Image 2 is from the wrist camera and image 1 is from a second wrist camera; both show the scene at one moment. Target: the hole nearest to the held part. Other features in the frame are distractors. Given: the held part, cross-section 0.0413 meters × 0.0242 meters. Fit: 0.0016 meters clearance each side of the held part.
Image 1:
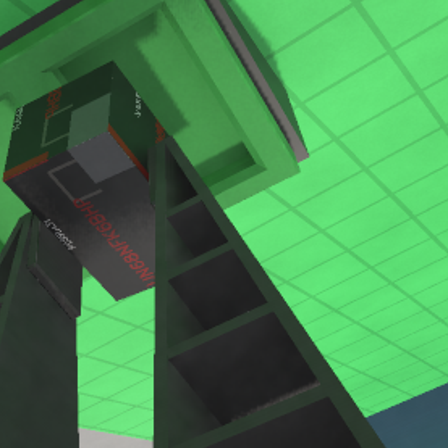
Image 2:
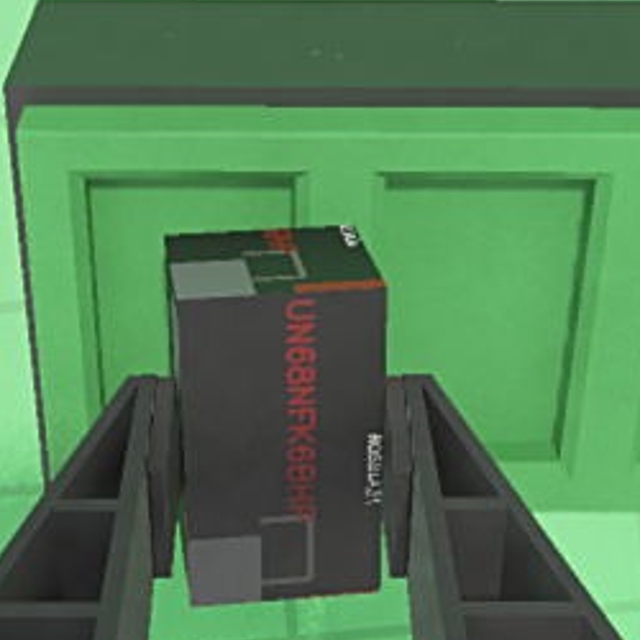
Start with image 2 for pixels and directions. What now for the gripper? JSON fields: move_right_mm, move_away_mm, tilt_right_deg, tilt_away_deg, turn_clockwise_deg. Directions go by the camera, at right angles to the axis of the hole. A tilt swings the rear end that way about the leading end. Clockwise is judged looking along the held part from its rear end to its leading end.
{"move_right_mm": -9.4, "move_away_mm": -1.6, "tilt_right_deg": -7, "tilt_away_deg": 8, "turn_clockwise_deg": 0}
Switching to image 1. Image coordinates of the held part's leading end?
(117, 151)
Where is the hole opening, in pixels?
(157, 122)
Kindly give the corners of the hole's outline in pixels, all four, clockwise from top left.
(51, 75), (160, 11), (257, 167), (155, 218)
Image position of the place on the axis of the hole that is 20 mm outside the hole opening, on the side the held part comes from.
(161, 169)
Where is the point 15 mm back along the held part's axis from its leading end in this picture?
(114, 198)
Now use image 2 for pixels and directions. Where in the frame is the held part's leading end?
(261, 377)
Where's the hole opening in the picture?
(193, 334)
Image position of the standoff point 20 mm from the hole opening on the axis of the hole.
(186, 414)
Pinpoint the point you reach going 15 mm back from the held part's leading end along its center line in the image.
(276, 427)
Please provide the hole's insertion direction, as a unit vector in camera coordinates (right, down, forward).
[0.00, -0.57, 0.82]
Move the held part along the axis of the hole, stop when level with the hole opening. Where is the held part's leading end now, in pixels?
(262, 349)
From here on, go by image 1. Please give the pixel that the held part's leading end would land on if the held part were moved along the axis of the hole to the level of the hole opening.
(116, 134)
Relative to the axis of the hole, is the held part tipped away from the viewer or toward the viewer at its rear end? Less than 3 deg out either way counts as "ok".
Away
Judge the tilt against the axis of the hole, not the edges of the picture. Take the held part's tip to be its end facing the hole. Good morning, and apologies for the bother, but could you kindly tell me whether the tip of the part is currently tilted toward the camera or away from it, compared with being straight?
Toward
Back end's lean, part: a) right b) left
b
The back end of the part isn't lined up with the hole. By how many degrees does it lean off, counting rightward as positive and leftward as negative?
-3.1°
